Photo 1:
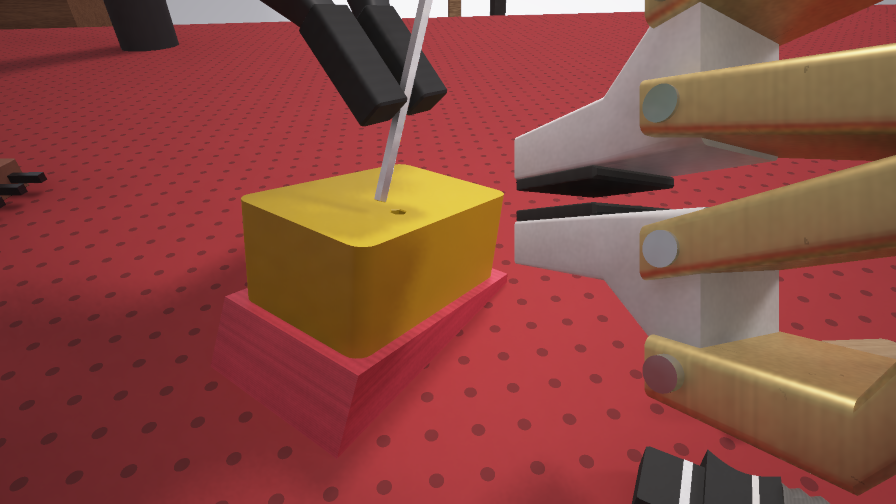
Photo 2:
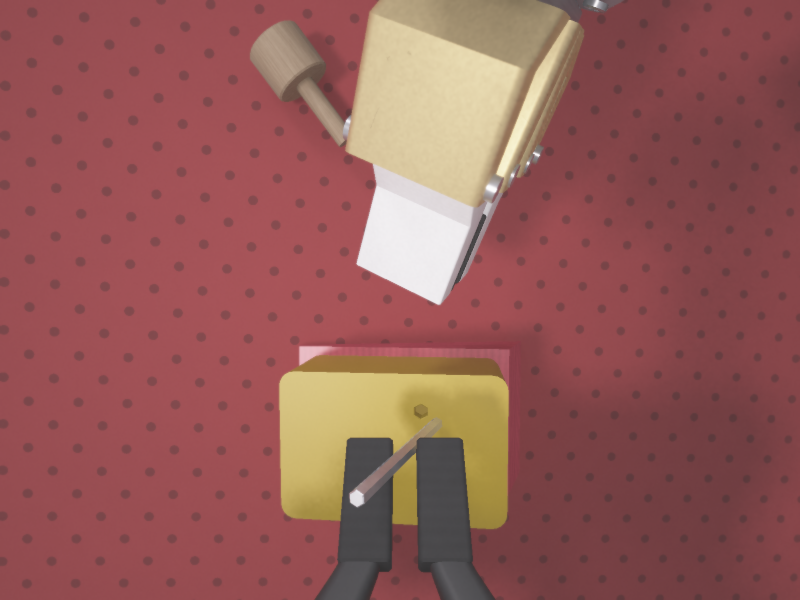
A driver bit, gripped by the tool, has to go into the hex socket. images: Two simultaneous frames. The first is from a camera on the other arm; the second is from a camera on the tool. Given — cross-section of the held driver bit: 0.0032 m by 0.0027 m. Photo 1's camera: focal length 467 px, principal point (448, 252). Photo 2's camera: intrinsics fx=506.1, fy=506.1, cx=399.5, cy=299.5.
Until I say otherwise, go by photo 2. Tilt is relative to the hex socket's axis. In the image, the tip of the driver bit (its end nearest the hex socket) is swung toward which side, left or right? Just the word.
right
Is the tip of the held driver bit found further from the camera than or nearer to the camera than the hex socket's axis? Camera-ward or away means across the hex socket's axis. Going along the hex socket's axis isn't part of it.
further
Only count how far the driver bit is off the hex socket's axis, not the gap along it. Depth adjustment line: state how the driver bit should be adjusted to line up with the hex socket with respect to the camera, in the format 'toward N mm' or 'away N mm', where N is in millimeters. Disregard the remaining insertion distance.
toward 1.0 mm
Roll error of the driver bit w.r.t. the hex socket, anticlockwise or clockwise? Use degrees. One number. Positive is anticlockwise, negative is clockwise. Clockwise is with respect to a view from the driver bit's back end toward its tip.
5
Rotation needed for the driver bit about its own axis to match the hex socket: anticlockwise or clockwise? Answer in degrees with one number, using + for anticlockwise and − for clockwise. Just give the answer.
-5
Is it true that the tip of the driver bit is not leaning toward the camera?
No
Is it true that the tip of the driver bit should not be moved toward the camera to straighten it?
Yes
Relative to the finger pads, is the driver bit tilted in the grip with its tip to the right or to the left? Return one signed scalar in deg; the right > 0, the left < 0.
21
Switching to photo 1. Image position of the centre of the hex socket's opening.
(397, 211)
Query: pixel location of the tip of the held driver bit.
(380, 200)
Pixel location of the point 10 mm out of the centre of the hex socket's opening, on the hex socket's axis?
(400, 170)
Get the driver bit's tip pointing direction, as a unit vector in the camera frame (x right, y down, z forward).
[-0.25, 0.95, 0.18]
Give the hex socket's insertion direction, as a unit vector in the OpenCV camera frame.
[-0.11, 0.91, 0.40]
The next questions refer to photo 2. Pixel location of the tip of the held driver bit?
(437, 422)
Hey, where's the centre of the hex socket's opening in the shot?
(420, 411)
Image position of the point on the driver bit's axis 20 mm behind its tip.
(409, 448)
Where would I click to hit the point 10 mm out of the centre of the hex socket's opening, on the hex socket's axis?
(417, 423)
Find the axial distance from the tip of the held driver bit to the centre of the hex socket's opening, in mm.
3.1
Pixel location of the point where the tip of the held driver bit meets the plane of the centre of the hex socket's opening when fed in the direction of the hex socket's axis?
(437, 419)
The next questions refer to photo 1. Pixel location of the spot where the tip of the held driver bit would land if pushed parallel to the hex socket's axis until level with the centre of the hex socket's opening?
(379, 213)
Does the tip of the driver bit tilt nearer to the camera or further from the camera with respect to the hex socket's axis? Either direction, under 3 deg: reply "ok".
nearer
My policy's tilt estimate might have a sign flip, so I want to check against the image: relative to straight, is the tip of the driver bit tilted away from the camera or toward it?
The tip is tilted toward the camera.
